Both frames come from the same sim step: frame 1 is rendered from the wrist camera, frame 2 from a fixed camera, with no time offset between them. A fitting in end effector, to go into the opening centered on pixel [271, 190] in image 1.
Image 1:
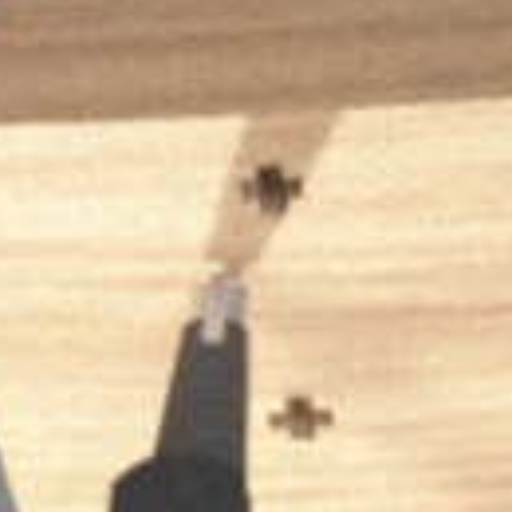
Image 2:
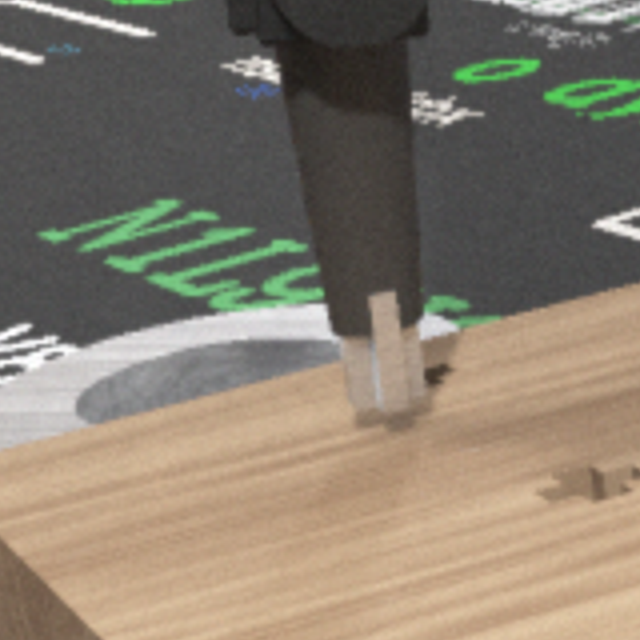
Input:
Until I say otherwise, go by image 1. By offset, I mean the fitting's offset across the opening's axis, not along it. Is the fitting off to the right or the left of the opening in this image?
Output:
The left

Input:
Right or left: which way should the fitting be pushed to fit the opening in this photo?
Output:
It should be pushed to the right.

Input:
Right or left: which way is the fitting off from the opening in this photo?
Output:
It's off to the left.

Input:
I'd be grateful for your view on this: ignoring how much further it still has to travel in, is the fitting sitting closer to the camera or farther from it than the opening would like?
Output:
farther

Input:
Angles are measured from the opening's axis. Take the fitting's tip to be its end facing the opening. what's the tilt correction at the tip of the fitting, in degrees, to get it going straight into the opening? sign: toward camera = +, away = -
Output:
-6°
